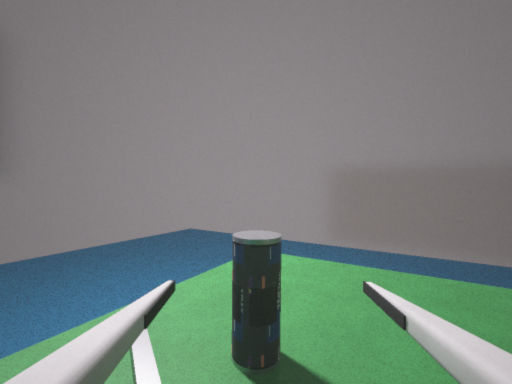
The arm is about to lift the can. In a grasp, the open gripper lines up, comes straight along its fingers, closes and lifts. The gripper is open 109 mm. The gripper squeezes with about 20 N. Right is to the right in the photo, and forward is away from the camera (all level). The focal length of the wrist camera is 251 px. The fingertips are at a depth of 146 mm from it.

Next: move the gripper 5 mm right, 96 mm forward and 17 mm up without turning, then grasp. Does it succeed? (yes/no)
no

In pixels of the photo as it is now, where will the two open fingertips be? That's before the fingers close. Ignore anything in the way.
[213, 228] and [326, 229]

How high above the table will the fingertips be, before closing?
145 mm
